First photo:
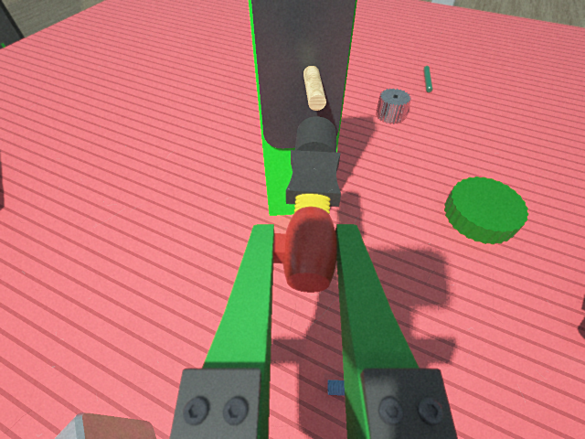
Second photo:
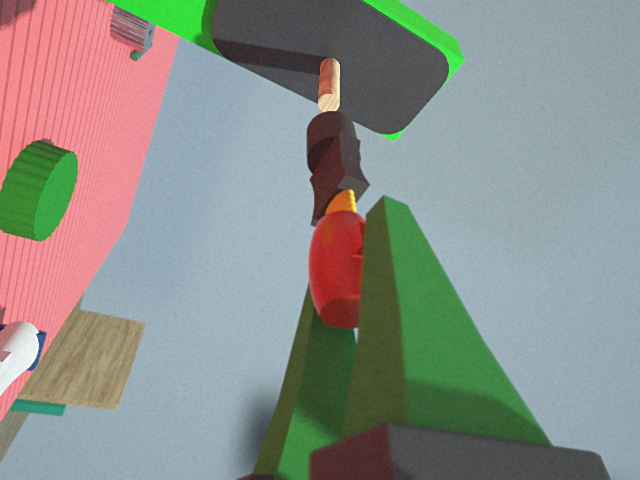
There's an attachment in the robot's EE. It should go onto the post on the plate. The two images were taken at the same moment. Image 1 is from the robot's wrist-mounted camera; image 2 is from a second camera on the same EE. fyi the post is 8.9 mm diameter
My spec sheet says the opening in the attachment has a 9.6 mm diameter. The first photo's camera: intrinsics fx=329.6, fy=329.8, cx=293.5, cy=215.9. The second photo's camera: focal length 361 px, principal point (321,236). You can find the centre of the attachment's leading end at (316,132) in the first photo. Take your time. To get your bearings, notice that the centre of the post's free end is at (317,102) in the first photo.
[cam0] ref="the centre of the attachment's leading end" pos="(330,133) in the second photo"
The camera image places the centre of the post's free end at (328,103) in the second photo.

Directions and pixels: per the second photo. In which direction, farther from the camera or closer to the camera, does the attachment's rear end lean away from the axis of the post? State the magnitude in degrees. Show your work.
Leading end at (330,133)
50 mm back along its center line: (341,230)
If it were straight, that would be at (327,245)
The difference has a component of 14.4 px closer to the camera
At about 2.14 px/mm, that's 14.4 / 2.14 = 6.7 mm
Its rear end leans asin(6.7 / 50) = 8° that way, so its leading end points farther from the camera
Final answer: Closer, 8 degrees
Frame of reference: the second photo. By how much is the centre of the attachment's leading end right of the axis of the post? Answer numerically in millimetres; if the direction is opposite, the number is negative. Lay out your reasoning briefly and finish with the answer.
Leading end at (330,133), post at (328,103)
Gap along the axis ≈ 23.1 mm
Pushed straight on, it lands at (331,97)
Its miss has a component of 2.8 px right
Scale that way ≈ 2.46 px/mm
Offset = 2.8 / 2.46 = 1.1 mm
Final answer: 1.1
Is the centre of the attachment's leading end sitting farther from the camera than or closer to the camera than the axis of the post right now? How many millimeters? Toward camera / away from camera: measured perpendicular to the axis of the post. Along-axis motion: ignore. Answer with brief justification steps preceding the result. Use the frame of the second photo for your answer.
The second photo: leading end at (330,133), post at (328,103)
The first photo: leading end at (316,132), post at (317,102)
Let g be the gap along the axis, d the offset away from the second photo's camera, and s the offset to the right in the second photo
s ≈ 1.1 mm
In the second photo it looks 10.2 mm out along the axis: 0.55 g + 0.84 d - 0.01 s = 10.2
In the first photo it looks 12.6 mm out along the axis: 0.56 g - 0.2 d - 0.8 s = 12.6
Solving: g = 23.0 mm, d = -2.9 mm
Final answer: Closer, 2.9 mm
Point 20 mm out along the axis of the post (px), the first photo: (322,127)
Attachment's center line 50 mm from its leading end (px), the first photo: (311,219)
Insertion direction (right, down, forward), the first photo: [-0.08, -0.79, 0.61]
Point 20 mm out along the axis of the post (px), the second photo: (327,134)
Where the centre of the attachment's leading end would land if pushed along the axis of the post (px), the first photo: (311,103)
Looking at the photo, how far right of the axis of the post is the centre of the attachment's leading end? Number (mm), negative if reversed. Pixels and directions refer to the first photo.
-3.1
